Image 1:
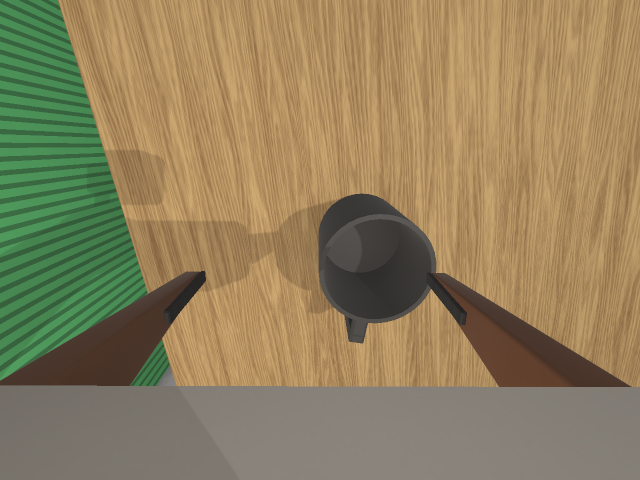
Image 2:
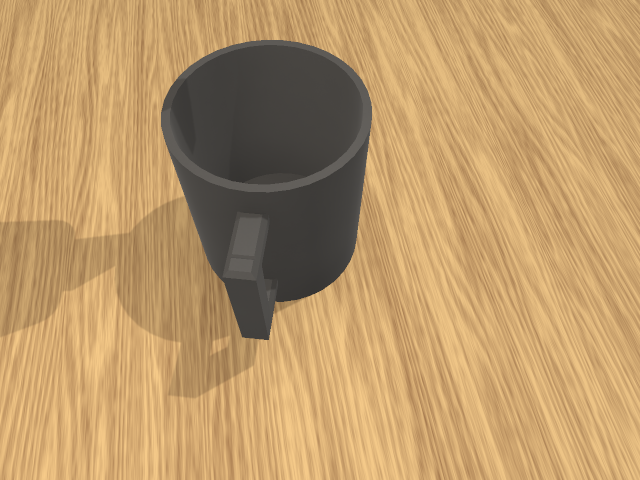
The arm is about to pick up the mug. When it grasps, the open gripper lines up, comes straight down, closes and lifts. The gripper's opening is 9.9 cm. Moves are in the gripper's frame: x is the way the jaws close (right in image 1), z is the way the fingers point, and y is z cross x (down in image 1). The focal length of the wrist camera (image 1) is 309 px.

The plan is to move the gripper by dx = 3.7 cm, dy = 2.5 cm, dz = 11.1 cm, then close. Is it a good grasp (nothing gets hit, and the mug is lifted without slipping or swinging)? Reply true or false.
true

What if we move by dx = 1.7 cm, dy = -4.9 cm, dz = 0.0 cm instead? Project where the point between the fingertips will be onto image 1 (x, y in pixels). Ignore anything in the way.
[360, 165]

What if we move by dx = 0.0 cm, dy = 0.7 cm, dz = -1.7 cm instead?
[316, 311]

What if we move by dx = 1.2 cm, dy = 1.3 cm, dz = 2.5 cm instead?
[339, 280]
